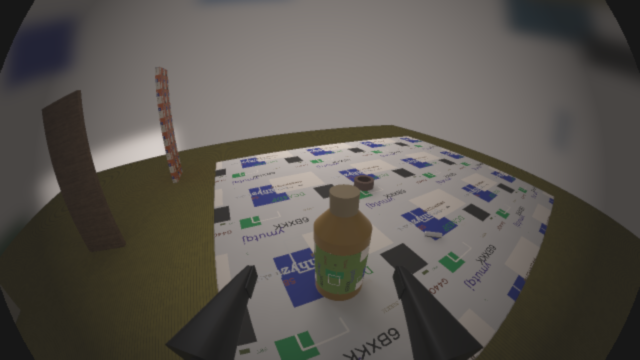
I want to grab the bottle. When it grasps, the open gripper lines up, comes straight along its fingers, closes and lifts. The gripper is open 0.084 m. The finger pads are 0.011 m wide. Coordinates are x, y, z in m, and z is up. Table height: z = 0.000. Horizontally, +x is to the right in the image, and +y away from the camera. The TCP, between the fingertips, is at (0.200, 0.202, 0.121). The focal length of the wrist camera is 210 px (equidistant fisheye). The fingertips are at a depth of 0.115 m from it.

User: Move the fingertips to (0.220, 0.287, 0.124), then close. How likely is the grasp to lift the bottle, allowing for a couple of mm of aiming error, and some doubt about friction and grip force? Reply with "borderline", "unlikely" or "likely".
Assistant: likely

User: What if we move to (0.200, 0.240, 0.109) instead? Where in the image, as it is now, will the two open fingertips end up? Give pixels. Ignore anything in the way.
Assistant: (270, 245) and (378, 245)

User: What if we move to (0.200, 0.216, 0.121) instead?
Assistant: (260, 255) and (388, 256)

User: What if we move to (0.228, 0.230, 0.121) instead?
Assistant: (304, 242) and (418, 239)
